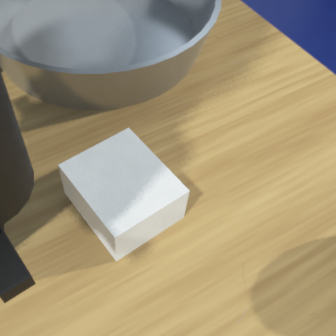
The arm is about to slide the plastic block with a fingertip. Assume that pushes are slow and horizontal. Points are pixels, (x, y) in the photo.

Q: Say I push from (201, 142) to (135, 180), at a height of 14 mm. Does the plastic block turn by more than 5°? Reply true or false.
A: false
